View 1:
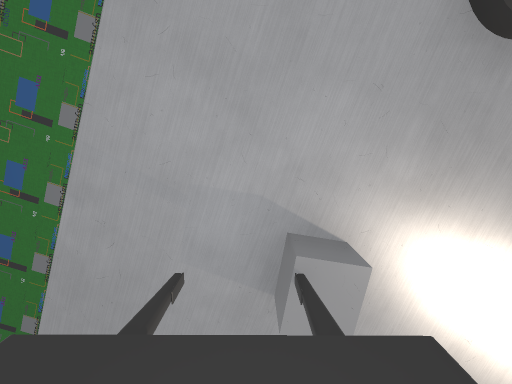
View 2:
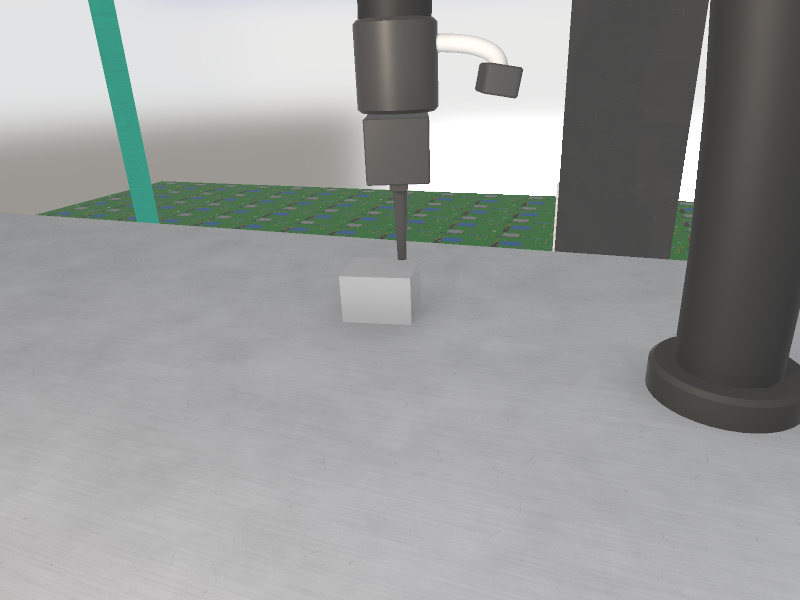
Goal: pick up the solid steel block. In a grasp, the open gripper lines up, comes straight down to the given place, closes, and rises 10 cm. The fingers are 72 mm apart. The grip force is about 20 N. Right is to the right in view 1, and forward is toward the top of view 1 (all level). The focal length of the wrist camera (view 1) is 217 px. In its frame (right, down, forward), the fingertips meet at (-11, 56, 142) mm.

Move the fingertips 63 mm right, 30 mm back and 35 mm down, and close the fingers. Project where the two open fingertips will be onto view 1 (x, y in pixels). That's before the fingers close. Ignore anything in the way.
(275, 286) and (361, 286)

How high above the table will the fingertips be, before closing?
7 mm

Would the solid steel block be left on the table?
No

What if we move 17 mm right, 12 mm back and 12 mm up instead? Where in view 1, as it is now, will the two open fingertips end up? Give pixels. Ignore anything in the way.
(206, 306) and (324, 307)

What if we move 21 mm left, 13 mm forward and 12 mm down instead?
(158, 251) and (261, 251)
